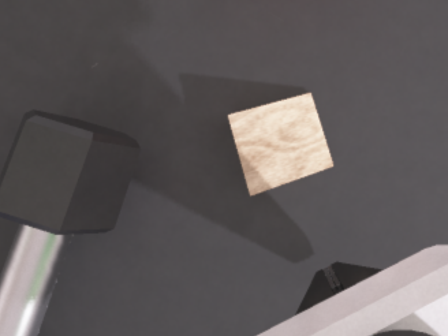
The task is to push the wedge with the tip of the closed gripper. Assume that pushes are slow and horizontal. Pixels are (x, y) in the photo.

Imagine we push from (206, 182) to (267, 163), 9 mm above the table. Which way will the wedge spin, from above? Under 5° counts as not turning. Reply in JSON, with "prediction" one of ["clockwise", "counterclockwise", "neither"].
{"prediction": "counterclockwise"}

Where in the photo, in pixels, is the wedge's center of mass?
(271, 144)

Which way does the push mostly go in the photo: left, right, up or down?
right
